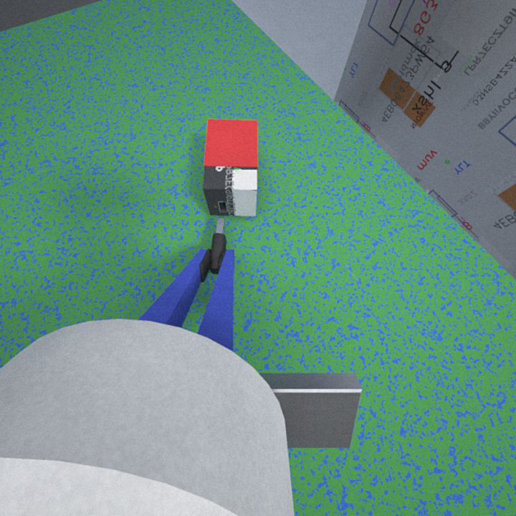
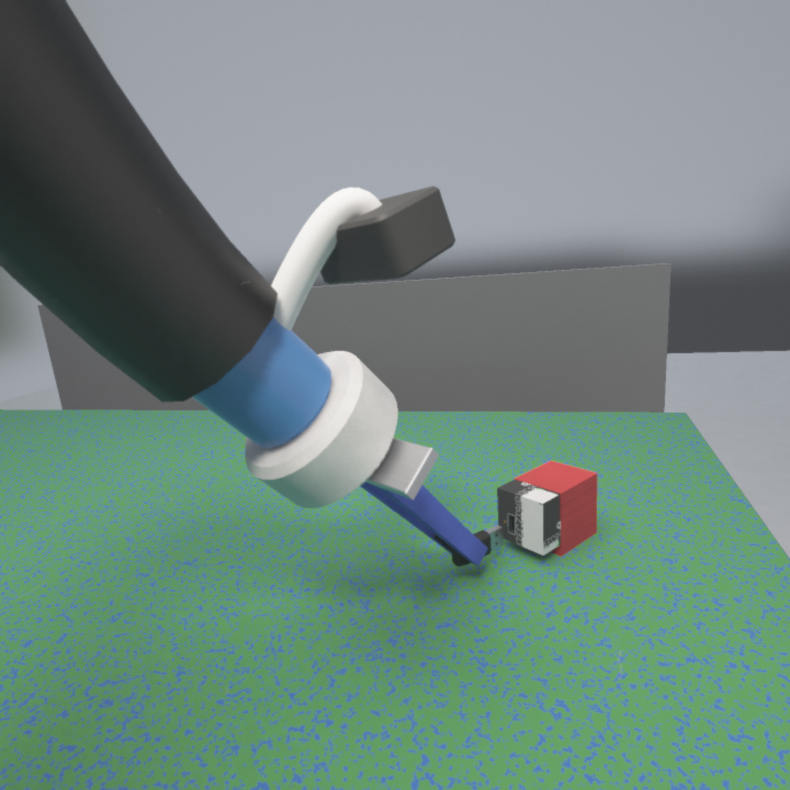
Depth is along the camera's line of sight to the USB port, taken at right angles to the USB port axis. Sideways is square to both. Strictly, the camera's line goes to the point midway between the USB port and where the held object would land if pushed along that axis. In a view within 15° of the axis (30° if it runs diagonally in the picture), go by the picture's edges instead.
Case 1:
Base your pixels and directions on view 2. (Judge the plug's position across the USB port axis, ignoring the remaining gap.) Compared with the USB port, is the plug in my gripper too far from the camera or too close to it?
It's too far from the camera.

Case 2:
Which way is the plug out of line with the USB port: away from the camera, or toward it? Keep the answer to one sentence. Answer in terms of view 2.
It is out of line away from the camera.

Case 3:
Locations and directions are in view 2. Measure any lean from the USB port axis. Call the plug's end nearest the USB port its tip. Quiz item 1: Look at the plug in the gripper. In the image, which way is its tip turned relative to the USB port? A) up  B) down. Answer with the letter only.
B

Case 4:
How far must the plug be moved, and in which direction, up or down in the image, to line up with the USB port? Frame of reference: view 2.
2 mm up
